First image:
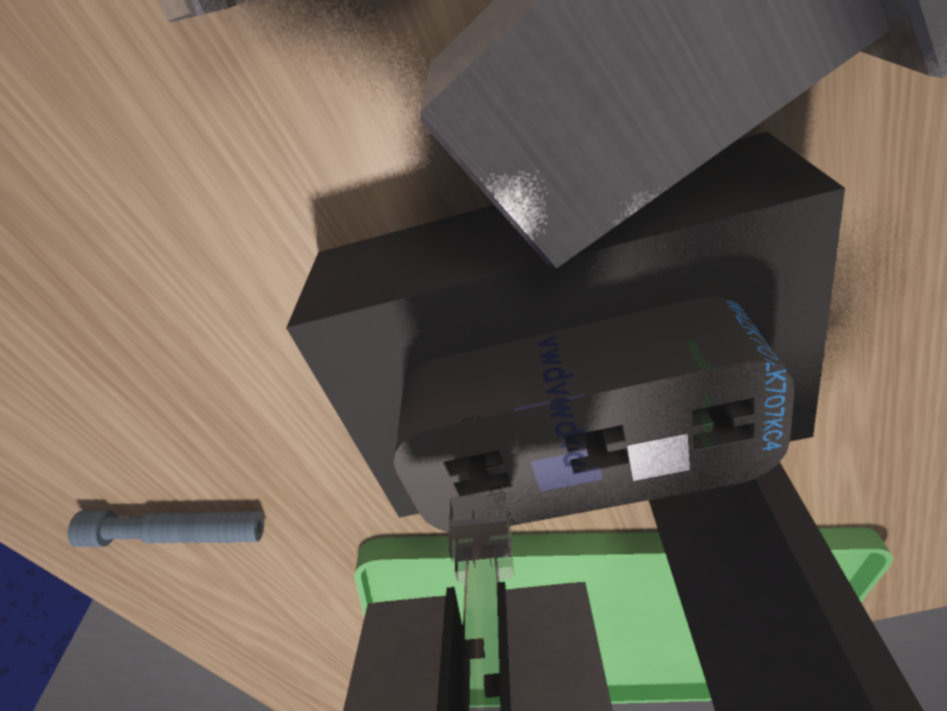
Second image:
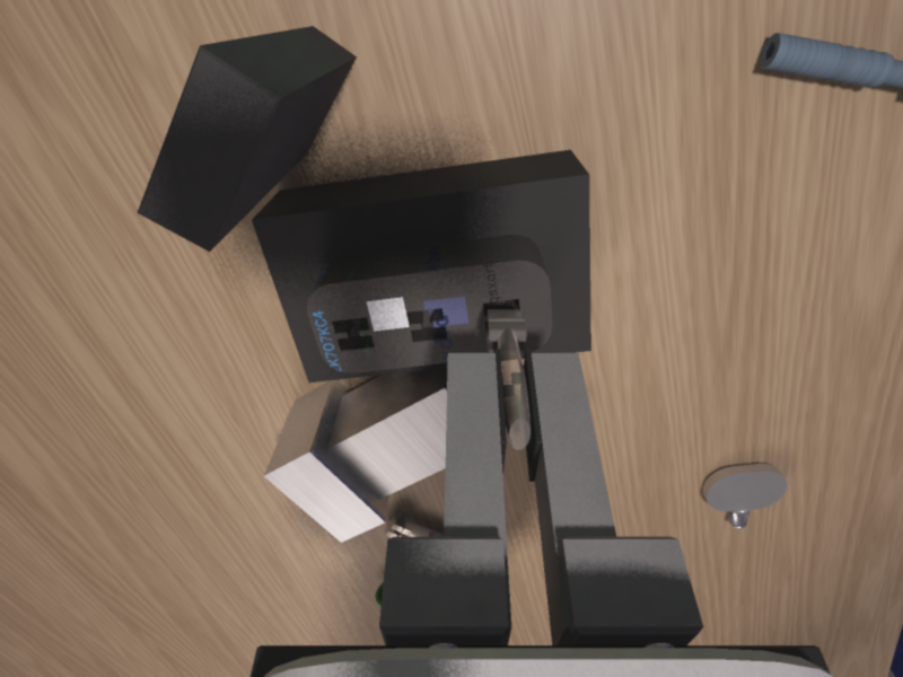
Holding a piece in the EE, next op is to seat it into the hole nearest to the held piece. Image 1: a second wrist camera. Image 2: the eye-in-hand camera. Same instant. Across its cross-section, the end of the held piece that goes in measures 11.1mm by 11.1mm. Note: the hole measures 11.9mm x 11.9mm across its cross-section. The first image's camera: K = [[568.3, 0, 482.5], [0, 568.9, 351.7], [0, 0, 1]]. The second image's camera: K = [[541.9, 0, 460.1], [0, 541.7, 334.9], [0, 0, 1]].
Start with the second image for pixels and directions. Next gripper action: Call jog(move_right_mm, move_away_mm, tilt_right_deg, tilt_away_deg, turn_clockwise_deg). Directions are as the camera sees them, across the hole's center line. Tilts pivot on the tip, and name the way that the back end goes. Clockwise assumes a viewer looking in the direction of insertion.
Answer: jog(-0.2, 2.0, 0, -2, -8)
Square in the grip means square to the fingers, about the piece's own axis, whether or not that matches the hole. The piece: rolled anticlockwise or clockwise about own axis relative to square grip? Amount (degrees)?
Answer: 0°
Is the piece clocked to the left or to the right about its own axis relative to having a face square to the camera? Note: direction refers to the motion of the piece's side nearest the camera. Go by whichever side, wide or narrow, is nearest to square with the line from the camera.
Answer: right
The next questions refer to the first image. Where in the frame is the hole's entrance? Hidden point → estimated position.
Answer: [478, 474]
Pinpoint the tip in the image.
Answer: [481, 511]
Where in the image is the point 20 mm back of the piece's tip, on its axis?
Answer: [483, 602]
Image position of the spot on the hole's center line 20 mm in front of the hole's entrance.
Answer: [480, 558]
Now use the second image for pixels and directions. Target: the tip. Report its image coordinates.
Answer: [504, 323]
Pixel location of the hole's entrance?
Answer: [502, 316]
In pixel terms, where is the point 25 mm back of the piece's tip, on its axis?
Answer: [510, 370]
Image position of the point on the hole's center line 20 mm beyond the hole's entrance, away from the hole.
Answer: [507, 349]
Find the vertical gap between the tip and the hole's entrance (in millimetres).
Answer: 7.9
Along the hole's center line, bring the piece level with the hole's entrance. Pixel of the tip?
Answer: [502, 311]
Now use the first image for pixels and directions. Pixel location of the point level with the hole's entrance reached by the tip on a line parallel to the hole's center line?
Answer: [480, 480]
